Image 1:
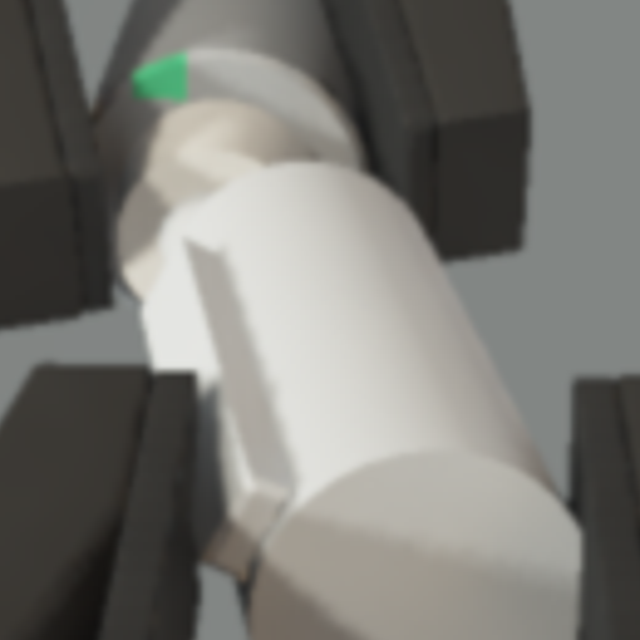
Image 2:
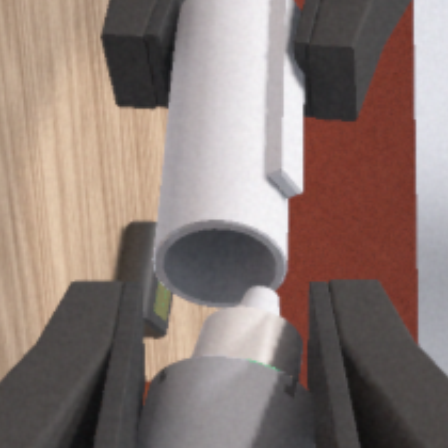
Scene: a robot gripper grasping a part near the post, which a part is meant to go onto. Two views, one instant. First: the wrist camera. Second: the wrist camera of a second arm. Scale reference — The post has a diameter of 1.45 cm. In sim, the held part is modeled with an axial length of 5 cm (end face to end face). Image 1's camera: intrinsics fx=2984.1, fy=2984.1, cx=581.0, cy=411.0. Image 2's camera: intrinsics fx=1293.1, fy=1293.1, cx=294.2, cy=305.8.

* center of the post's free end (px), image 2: [262, 297]
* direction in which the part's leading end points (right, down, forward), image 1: [-0.21, -0.36, 0.91]
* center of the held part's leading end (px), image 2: [219, 267]
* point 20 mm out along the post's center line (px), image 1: [185, 377]
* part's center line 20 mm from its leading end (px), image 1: [343, 400]
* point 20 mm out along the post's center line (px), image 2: [288, 185]
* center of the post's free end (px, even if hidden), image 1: [206, 272]
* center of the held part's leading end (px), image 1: [300, 290]

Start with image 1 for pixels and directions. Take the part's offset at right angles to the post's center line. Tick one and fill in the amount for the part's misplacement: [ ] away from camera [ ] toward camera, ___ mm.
Toward camera, 1 mm

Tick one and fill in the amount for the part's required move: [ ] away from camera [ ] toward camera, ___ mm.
Away from camera, 1 mm

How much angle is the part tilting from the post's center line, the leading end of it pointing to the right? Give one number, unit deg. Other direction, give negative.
-9

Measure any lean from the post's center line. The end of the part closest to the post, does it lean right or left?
It leans left.
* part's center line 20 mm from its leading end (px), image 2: [226, 160]
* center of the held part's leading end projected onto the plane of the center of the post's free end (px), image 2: [213, 291]
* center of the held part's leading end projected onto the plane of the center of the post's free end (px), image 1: [302, 270]

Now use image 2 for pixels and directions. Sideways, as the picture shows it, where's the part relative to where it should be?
Too far left

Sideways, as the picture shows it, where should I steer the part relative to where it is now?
Further right

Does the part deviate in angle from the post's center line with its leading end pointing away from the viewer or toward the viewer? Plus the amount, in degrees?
3° toward

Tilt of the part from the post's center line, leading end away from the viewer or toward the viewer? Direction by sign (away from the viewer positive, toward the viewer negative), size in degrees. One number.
-3
